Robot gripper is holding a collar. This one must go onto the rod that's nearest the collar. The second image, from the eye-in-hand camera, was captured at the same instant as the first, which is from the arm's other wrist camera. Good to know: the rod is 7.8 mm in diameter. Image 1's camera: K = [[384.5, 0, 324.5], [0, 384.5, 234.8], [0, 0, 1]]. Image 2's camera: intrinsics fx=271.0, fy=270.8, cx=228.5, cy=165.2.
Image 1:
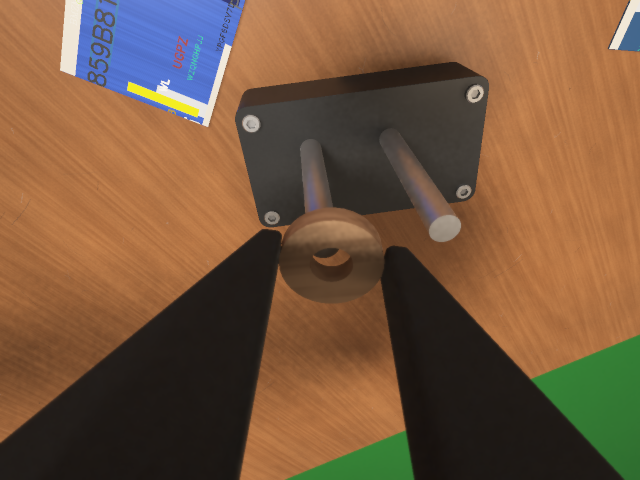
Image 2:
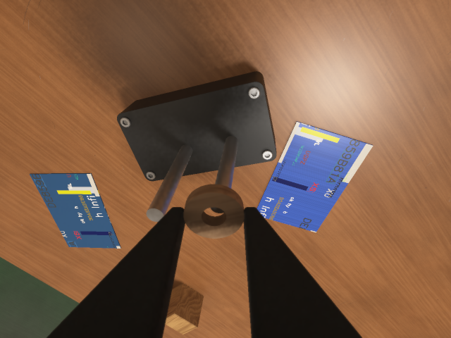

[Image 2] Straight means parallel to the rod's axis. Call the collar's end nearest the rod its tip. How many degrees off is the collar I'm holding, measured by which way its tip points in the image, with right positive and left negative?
-5°
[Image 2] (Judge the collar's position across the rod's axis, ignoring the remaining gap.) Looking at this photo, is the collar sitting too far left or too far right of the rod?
It's sitting too far left.
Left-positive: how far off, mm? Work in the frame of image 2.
1.7 mm
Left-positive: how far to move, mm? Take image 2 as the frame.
-1.7 mm
